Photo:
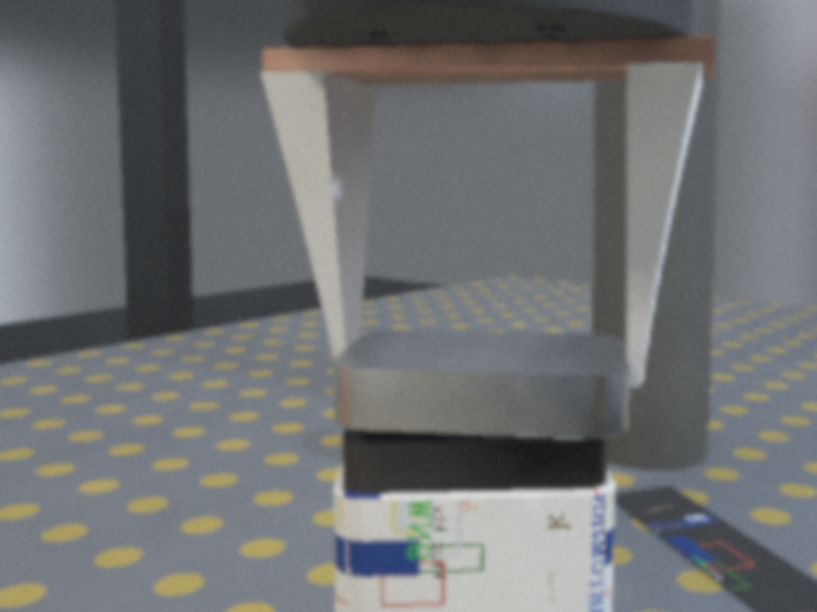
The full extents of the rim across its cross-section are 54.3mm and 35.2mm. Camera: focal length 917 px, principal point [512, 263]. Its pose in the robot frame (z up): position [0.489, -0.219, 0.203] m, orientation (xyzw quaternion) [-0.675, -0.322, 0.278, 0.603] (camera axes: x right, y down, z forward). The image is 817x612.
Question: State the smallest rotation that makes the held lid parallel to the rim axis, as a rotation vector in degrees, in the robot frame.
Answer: [0, 0, 0]
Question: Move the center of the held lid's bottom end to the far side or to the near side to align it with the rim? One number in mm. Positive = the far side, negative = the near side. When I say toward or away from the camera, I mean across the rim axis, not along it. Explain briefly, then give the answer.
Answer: Lower end at [486, 406], rim at [473, 417]
Gap along the axis ≈ 2.4 mm
Pushed straight on, it lands at [486, 417]
Its miss has a component of 0.4 px to the far side
Scale that way ≈ 1.31 px/mm
Offset = 0.4 / 1.31 = 0.3 mm
Final answer: -0.3
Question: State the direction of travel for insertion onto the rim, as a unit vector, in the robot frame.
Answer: [0.00, 0.00, -1.00]
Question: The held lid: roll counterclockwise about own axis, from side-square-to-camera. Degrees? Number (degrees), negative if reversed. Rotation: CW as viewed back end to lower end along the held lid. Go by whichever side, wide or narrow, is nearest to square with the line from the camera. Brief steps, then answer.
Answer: Across its lower end, its midline runs from [350, 401] to [625, 411]
Square to the camera, that would run from [347, 405] to [624, 406]
So it's rolled about 6° clockwise
Final answer: -6
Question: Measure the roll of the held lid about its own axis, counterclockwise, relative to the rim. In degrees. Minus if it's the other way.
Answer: -10
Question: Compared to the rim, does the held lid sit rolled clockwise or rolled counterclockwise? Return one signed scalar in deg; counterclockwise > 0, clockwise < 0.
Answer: -10
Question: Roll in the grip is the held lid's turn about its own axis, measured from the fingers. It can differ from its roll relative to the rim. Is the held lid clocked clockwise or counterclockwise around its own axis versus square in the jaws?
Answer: counterclockwise
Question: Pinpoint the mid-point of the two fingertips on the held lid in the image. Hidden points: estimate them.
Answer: [486, 378]
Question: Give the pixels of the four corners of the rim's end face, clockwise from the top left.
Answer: [354, 397], [583, 394], [612, 440], [339, 445]
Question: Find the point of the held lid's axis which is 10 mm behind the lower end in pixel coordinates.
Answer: [486, 361]
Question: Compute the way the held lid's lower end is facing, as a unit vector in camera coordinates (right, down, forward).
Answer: [-0.01, 0.99, 0.12]
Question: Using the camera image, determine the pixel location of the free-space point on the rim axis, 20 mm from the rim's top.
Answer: [474, 327]
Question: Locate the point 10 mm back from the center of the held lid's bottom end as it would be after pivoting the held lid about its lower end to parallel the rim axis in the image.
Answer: [486, 361]
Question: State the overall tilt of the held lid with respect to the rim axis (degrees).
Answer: 0 deg
